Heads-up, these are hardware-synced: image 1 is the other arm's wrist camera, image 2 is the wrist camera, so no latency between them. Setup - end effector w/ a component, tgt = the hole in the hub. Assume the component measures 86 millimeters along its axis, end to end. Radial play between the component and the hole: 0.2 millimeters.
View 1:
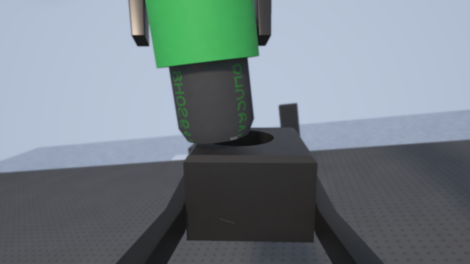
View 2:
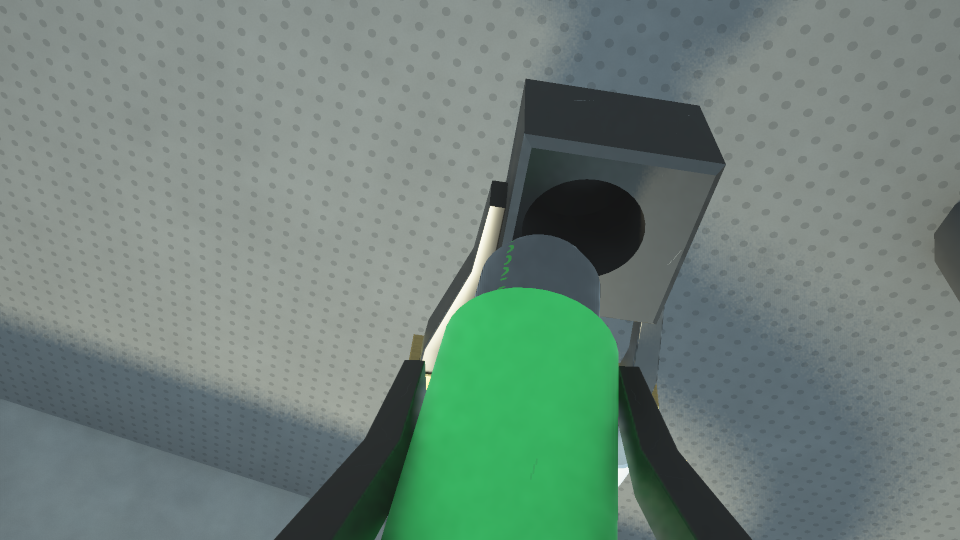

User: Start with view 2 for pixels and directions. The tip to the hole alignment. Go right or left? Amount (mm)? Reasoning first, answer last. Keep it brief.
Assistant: Tip at (541, 274), hole at (582, 231)
Gap along the axis ≈ 3.8 mm
Pushed straight in, it lands at (541, 264)
Its miss has a component of 43.4 px left
Scale that way ≈ 3.93 px/mm
Offset = 43.4 / 3.93 = 11.0 mm
Answer: 11.0 mm right

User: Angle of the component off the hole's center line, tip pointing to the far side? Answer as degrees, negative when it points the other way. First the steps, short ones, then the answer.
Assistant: Tip at (541, 274)
50 mm back along its center line: (517, 431)
If it were straight, that would be at (543, 435)
The difference has a component of 4.3 px to the near side
At about 3.11 px/mm, that's 4.3 / 3.11 = 1.4 mm
Its rear end leans asin(1.4 / 50) = 2° that way, so its tip points to the far side
Answer: +2

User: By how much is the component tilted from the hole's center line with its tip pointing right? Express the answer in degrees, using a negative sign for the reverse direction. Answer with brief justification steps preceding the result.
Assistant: Tip at (541, 274)
50 mm back along its center line: (517, 431)
If it were straight, that would be at (543, 435)
The difference has a component of 26.1 px left
At about 5.05 px/mm, that's 26.1 / 5.05 = 5.2 mm
Its rear end leans asin(5.2 / 50) = 6° that way, so its tip points right
Answer: +6

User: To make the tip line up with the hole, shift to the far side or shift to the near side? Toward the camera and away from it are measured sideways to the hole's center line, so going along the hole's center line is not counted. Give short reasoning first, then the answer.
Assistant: View 2: tip at (541, 274), hole at (582, 231)
View 1: tip at (218, 135), hole at (239, 137)
Let g be the gap along the axis, d the offset away from view 2's camera, and s the offset to the right in view 2
s ≈ -11.0 mm
In view 2 it looks 9.7 mm out along the axis: 0.59 g + 0.8 d + 0.05 s = 9.7
In view 1 it looks 0.9 mm out along the axis: 0.97 g - 0.23 d + 0.05 s = 0.9
Solving: g = 3.9 mm, d = 10.0 mm
Answer: near side
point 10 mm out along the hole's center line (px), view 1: (239, 115)
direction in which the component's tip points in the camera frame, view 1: [0.12, 0.97, 0.21]
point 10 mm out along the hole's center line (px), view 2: (585, 256)
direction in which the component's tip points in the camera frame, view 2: [0.17, -0.62, 0.77]
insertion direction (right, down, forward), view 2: [0.06, -0.64, 0.77]
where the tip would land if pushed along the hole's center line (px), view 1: (218, 144)

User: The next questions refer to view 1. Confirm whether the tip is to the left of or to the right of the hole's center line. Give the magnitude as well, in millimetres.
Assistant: 9.0 mm left

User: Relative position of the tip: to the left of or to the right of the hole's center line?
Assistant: left

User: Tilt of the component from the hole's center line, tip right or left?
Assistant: right

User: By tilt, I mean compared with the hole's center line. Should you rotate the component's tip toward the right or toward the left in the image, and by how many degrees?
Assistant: Toward the left, 6°
